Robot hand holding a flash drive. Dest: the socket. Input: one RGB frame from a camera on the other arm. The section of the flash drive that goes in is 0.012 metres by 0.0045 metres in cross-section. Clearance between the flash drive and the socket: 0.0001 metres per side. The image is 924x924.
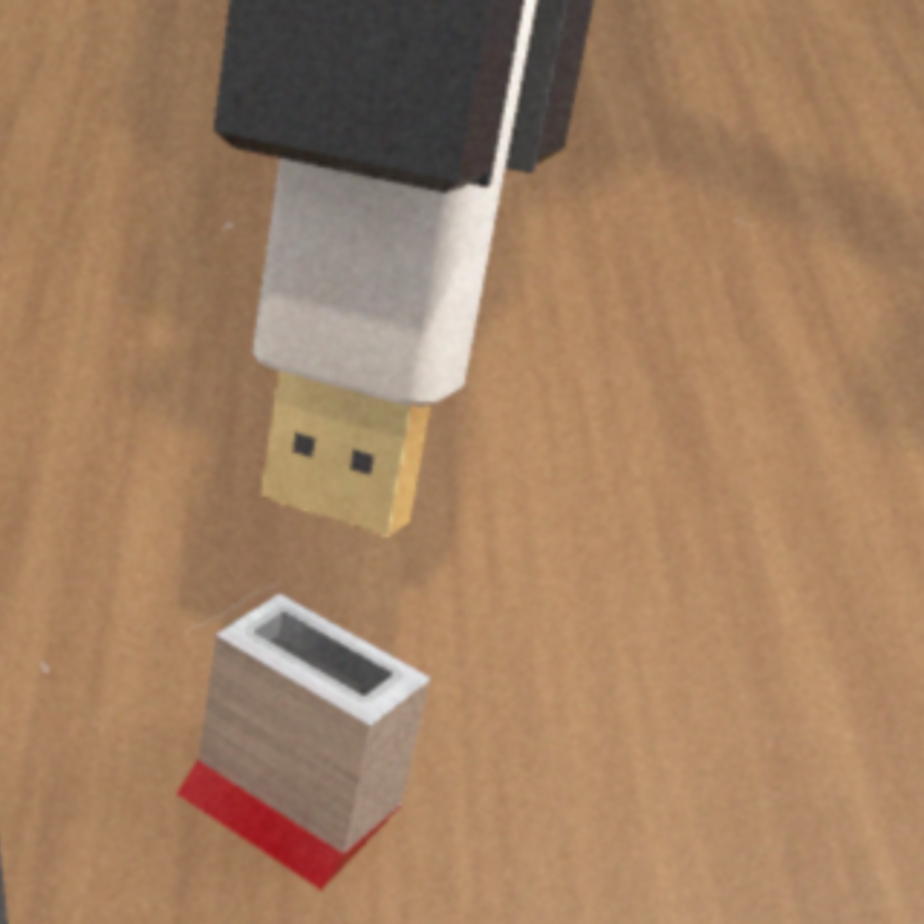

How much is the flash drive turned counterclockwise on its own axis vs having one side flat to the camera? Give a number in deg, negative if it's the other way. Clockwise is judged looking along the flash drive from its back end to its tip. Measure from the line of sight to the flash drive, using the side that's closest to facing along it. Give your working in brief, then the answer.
Across its tip, its midline runs from [270, 490] to [399, 530]
Square to the camera, that would run from [263, 498] to [405, 522]
So it's rolled about 22° clockwise
=> -22
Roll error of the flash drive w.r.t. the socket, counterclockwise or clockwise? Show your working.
Across its tip, its midline runs from [270, 490] to [399, 530]
Matched to the socket, that would run from [276, 488] to [394, 533]
So it's rolled about 9° counterclockwise
=> counterclockwise
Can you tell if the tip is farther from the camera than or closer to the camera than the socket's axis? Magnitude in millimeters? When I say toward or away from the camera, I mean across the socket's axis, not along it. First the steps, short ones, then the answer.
Tip at [334, 510], socket at [322, 653]
Gap along the axis ≈ 14.1 mm
Pushed straight in, it lands at [310, 643]
Its miss has a component of 6.7 px farther from the camera
Scale that way ≈ 6.76 px/mm
Offset = 6.7 / 6.76 = 1.0 mm
=> farther, 1.0 mm
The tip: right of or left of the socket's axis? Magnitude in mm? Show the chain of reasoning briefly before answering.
Tip at [334, 510], socket at [322, 653]
Gap along the axis ≈ 14.1 mm
Pushed straight in, it lands at [310, 643]
Its miss has a component of 14.1 px left
Scale that way ≈ 11.45 px/mm
Offset = 14.1 / 11.45 = 1.2 mm
=> left, 1.2 mm
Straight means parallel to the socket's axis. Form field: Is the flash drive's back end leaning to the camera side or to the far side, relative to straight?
The back end leans 11° to the far side.
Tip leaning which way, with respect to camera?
Toward the camera.
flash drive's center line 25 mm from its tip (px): [381, 218]
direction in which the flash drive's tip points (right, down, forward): [-0.11, 0.93, 0.35]
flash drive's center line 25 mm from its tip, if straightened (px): [383, 237]
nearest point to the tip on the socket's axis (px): [347, 519]
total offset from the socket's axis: 1.6 mm
